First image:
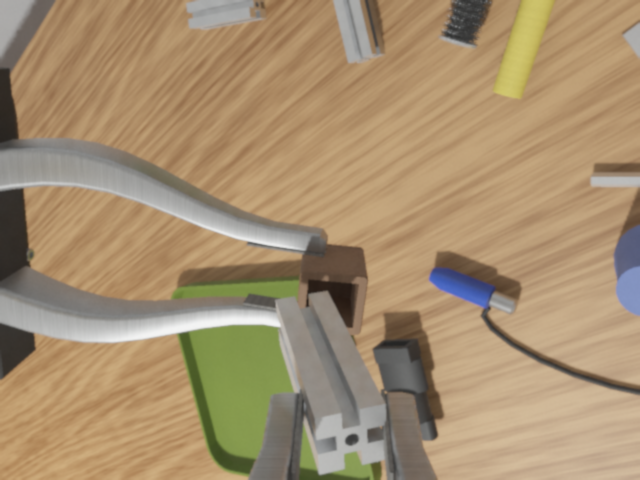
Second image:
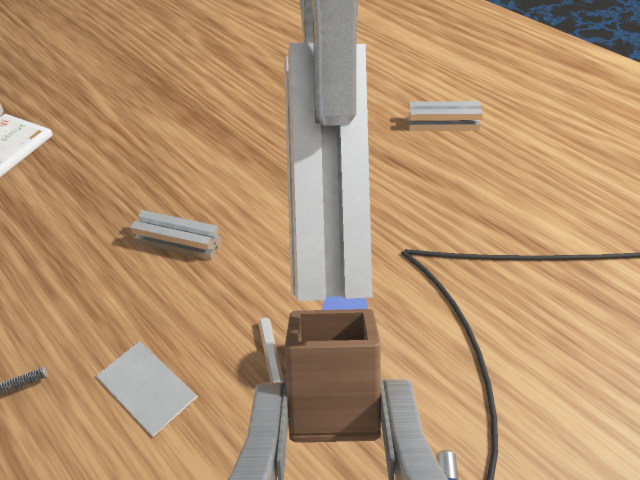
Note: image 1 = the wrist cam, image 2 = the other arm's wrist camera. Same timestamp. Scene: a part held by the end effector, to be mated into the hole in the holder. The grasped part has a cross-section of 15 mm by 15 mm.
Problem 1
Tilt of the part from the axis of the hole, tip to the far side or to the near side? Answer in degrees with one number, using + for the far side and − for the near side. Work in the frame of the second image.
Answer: -14

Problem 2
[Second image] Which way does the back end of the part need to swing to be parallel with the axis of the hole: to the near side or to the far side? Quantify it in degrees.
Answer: 14° to the near side

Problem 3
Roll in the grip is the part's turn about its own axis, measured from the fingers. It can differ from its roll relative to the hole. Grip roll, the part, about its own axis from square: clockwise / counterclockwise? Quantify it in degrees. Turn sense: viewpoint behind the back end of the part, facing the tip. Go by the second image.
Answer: 2° counterclockwise

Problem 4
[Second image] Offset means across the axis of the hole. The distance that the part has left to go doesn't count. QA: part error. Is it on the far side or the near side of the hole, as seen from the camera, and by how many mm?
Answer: Near side, 8.1 mm

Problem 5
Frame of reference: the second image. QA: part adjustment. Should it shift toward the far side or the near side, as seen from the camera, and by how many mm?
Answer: Far side, 8.1 mm

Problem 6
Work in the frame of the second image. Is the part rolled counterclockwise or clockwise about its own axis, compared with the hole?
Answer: counterclockwise

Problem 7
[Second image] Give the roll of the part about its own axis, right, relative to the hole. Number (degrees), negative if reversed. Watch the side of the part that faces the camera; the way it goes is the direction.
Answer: 9
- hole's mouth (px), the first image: (331, 304)
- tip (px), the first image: (303, 318)
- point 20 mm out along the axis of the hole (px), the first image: (331, 338)
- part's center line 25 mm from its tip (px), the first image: (323, 368)
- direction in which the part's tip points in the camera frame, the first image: [-0.24, -0.38, 0.90]
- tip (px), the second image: (329, 294)
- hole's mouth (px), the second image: (332, 326)
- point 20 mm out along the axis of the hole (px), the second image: (330, 242)
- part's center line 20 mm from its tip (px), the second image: (326, 200)
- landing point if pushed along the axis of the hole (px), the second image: (330, 341)
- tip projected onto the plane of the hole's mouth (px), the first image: (304, 300)

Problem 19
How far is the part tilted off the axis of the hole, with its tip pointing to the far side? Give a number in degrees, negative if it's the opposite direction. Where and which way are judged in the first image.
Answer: -1
